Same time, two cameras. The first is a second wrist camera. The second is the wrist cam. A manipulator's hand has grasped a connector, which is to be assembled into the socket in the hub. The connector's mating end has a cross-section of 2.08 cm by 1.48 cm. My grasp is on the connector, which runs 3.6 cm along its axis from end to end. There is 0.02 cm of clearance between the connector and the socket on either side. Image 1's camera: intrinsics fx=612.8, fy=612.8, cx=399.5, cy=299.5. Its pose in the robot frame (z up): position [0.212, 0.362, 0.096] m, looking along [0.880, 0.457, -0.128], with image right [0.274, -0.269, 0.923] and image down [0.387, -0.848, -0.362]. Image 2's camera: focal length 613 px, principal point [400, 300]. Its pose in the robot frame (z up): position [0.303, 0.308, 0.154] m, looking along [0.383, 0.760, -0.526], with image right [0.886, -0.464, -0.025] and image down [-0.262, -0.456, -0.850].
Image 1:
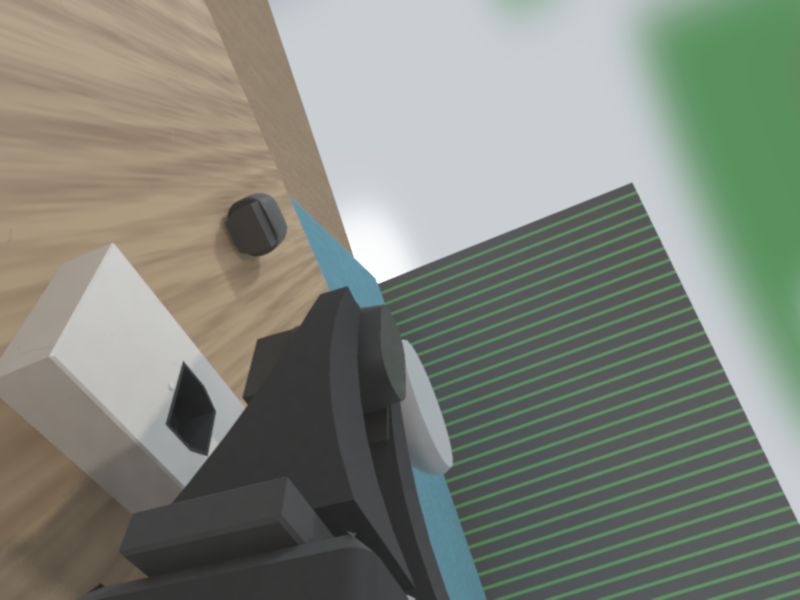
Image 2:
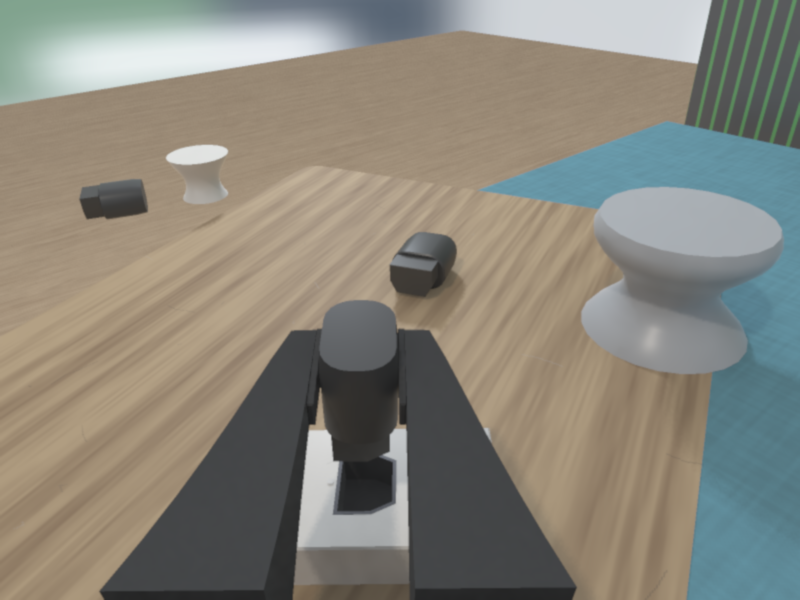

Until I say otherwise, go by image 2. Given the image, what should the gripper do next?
Swing the connector's rear end 6° away from the camera, pivoting on its tip. Then push it straight in.
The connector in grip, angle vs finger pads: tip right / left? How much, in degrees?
0°
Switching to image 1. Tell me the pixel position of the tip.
[263, 386]
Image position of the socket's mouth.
[193, 412]
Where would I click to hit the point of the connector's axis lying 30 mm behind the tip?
[372, 356]
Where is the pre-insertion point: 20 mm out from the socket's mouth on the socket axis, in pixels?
[262, 386]
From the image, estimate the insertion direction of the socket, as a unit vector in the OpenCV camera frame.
[-0.92, 0.36, 0.13]
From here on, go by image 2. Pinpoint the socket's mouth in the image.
[366, 481]
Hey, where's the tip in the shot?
[363, 431]
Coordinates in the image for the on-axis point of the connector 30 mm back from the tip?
[359, 350]
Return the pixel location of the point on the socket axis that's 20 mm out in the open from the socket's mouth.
[362, 430]
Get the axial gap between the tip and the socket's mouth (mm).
20.1 mm
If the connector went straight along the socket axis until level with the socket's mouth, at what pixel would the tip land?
[366, 481]
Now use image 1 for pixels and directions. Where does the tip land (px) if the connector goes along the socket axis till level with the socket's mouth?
[194, 413]
